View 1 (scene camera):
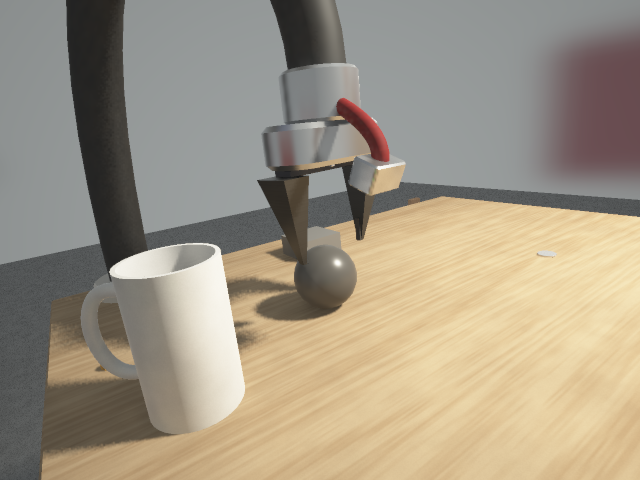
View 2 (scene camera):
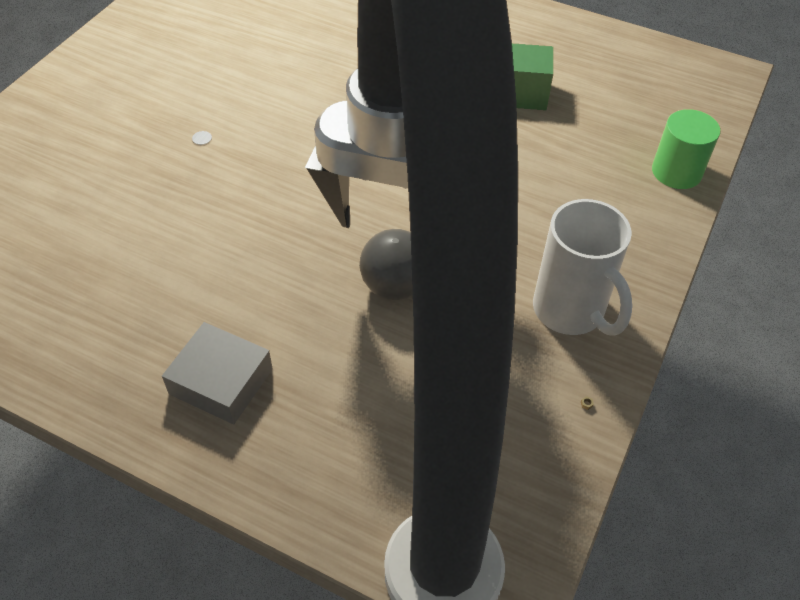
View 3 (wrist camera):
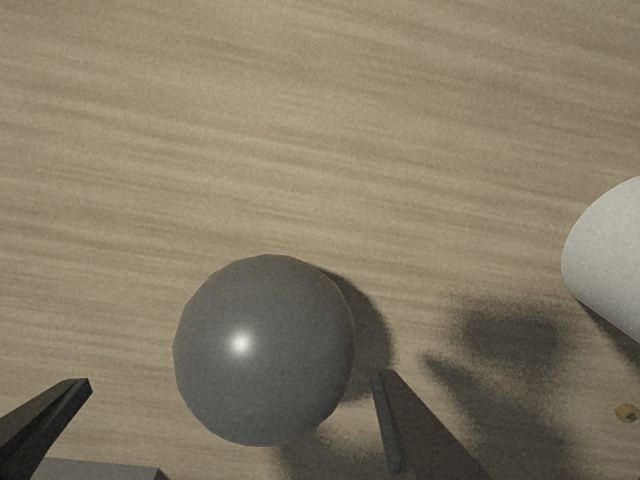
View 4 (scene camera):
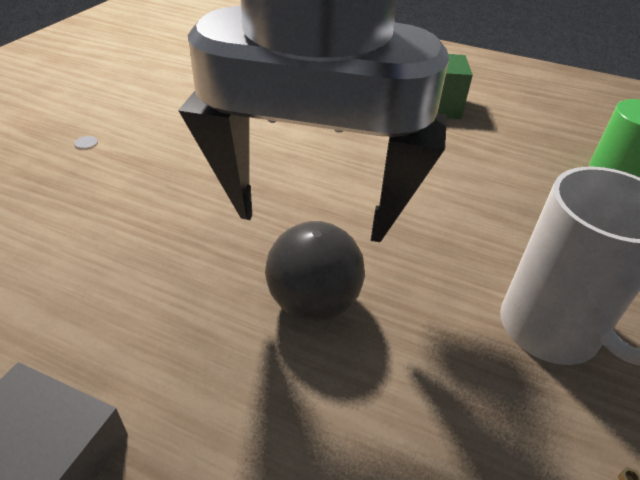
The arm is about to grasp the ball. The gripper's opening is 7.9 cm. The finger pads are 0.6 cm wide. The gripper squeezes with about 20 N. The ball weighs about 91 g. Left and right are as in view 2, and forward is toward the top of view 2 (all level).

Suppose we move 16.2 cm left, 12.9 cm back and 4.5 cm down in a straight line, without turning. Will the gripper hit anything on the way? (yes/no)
yes
